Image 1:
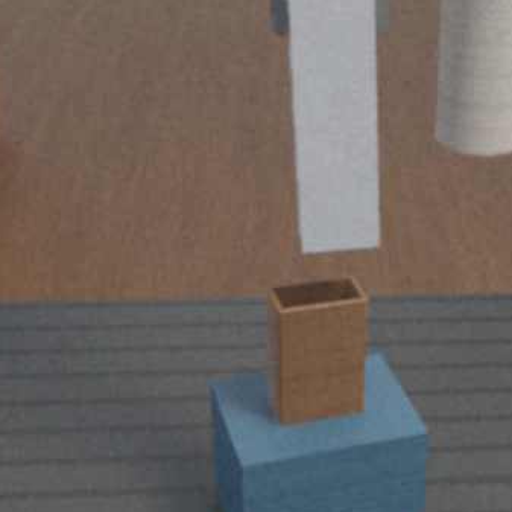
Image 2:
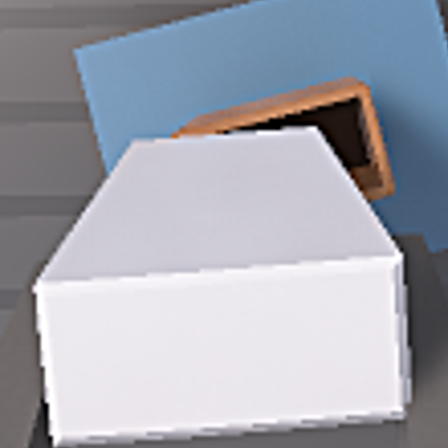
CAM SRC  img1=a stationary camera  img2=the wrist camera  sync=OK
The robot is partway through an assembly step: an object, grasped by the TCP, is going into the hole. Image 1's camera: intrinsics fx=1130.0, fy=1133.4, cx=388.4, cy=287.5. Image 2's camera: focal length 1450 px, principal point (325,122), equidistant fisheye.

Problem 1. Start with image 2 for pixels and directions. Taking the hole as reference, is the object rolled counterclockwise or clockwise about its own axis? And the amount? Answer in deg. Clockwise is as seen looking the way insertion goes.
10 deg clockwise

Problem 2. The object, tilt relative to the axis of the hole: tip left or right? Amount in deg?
3 deg left

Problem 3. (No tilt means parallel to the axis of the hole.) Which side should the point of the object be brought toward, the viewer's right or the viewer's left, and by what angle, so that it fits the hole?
The viewer's right, 3°

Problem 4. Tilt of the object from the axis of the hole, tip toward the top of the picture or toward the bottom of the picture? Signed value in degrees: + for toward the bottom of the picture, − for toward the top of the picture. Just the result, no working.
-2

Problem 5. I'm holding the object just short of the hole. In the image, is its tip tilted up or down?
Up

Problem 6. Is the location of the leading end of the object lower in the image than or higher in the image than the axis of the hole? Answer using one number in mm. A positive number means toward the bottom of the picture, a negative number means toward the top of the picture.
0

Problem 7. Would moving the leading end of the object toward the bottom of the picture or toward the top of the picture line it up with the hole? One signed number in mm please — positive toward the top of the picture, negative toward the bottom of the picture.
0
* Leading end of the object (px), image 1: (339,244)
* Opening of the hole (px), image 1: (316,293)
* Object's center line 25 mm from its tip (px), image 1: (336,174)
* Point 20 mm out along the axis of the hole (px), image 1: (317,240)
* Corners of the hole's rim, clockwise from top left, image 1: (271,288), (349,277), (362,297), (282,308)
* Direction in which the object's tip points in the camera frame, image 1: [0.01, 0.88, 0.47]
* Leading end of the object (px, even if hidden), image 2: (227,175)
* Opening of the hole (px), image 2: (282,164)
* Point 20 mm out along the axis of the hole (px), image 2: (281,176)
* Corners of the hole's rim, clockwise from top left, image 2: (181,142), (360,95), (383,186), (206,233)
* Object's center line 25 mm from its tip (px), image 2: (227,199)
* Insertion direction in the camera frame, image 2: [-0.02, -0.06, 1.00]
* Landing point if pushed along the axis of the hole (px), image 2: (234,163)
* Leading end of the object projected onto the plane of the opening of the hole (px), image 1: (338,292)

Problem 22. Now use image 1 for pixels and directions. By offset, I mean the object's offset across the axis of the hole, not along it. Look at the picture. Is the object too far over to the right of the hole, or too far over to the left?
right
